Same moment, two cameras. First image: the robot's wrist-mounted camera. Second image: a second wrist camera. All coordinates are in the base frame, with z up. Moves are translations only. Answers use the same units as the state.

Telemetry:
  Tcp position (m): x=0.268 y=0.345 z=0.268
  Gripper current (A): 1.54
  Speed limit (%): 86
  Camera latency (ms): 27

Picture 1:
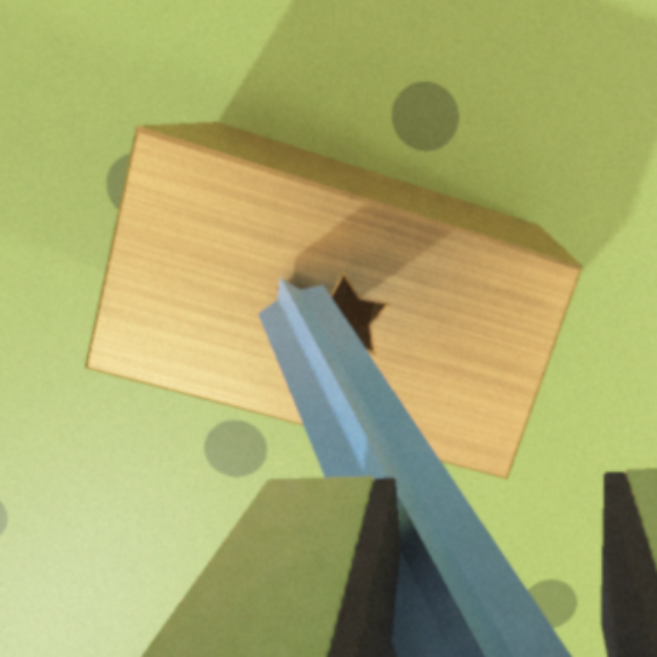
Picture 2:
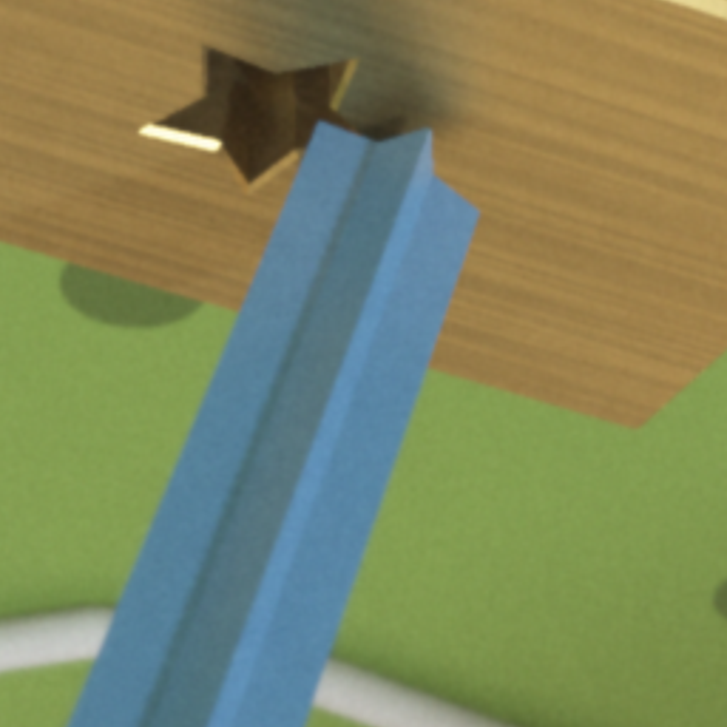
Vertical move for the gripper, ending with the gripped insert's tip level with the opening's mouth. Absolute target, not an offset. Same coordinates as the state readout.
x=0.268 y=0.345 z=0.267
